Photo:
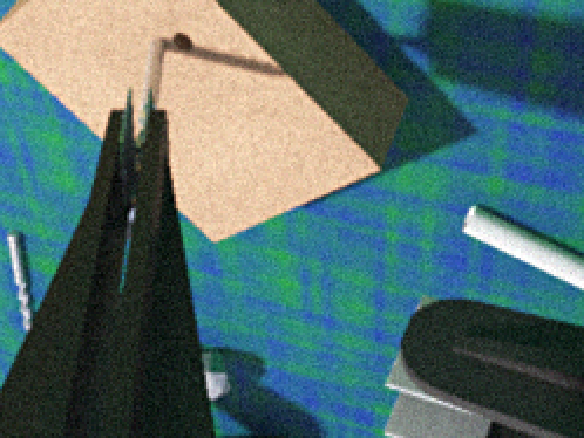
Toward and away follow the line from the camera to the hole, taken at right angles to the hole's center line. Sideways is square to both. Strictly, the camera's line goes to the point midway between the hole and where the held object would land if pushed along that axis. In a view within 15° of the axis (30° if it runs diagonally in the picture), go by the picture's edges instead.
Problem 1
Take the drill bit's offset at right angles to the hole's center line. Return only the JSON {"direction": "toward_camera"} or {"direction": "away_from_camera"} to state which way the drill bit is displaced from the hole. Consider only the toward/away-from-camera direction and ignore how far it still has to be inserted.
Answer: {"direction": "away_from_camera"}
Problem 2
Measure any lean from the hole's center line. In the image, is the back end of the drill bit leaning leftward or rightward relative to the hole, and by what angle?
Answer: Rightward, 13°
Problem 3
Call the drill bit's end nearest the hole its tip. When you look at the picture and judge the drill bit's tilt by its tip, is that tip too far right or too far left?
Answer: The tip is too far left.
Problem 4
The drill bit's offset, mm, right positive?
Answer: -3.7 mm
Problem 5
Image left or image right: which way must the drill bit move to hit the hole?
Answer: Image right
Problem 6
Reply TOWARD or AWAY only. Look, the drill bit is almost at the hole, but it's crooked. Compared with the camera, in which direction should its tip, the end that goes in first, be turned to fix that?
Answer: TOWARD
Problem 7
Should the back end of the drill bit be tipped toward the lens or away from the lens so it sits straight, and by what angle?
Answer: Away from the lens, 19°
